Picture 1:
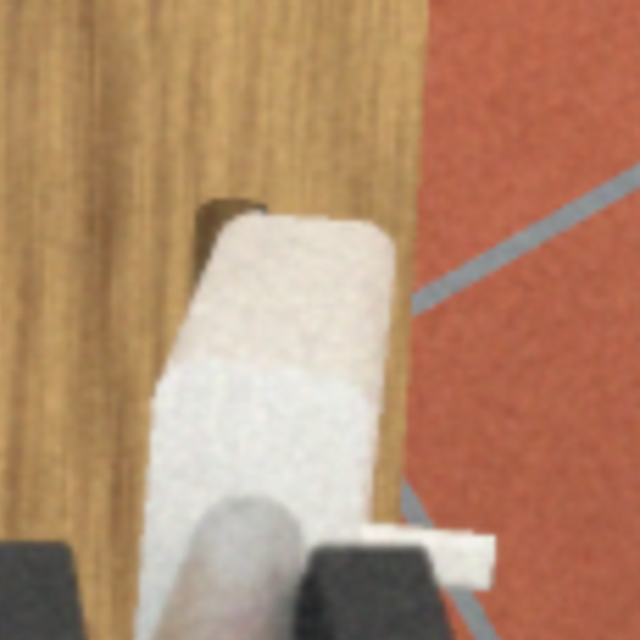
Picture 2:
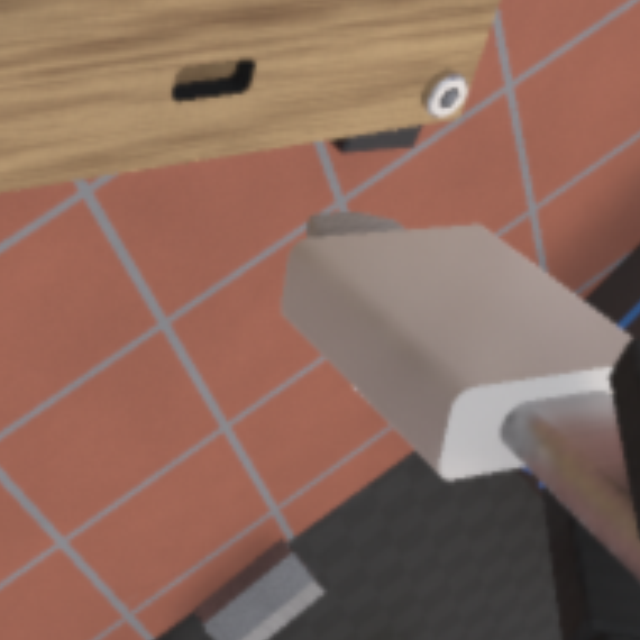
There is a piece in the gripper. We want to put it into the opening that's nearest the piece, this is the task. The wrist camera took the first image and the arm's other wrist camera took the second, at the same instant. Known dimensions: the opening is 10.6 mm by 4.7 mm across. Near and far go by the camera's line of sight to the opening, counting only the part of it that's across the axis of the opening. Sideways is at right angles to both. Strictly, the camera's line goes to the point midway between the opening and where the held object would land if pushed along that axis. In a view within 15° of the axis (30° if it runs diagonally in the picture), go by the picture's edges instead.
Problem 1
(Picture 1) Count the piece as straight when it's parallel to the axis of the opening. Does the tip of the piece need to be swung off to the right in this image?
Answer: No.
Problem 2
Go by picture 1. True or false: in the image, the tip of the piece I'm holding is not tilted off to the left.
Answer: True
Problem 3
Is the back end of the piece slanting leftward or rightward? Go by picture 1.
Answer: It slants leftward.
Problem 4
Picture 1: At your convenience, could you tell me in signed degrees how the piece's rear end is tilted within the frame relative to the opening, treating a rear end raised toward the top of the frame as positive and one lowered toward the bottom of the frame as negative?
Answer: -7°
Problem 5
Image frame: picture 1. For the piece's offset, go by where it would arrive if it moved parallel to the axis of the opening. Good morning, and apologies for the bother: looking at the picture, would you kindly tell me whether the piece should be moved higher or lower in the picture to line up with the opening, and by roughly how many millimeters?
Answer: Higher, by 2 mm
